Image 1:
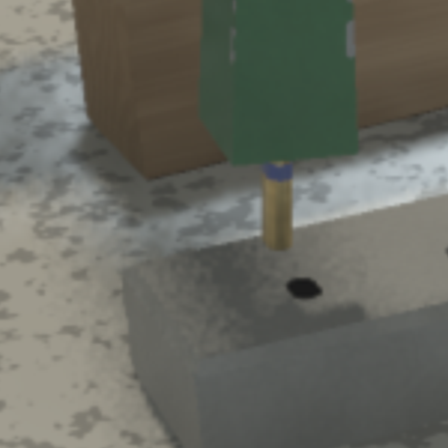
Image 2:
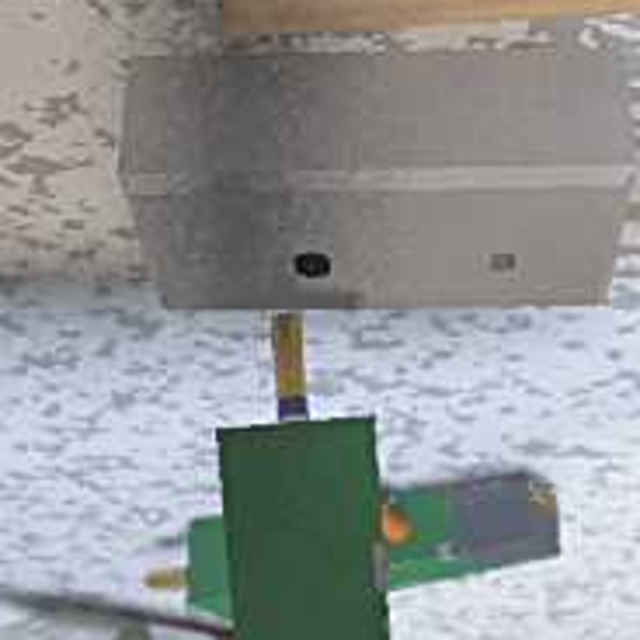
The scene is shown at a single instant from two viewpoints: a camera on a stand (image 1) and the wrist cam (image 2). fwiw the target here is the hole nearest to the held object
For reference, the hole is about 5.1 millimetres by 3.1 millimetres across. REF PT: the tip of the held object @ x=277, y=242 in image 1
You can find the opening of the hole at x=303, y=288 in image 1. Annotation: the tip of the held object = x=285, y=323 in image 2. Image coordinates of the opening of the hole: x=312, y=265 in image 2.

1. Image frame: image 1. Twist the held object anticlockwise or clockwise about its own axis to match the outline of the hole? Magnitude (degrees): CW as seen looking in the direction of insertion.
Hard to tell from this view: somewhere between 8.0° clockwise and 22.0° anticlockwise. A closer look or another angle would help.
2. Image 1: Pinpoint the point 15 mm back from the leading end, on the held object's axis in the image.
x=277, y=98
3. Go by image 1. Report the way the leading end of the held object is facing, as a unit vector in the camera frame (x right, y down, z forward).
[-0.03, 0.92, 0.39]
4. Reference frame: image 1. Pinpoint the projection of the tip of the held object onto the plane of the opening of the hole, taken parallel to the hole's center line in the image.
x=281, y=291
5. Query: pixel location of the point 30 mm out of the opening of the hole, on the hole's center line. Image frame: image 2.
x=307, y=625
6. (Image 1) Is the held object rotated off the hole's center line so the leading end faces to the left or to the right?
Left
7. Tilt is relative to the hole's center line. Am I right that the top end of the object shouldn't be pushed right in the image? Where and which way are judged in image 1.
Yes
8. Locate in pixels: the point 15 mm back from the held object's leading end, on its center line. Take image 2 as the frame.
x=299, y=498
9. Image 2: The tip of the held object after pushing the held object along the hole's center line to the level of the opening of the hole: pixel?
x=287, y=264
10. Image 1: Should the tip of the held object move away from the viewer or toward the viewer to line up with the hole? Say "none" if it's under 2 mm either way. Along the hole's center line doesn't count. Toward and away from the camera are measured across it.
none
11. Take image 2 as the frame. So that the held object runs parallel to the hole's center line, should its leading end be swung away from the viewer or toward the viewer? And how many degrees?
1.2° toward
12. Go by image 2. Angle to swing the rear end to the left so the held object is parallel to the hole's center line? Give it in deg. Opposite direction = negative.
5.5
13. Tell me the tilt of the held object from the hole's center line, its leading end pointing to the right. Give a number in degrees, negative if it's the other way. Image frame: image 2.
-5.5
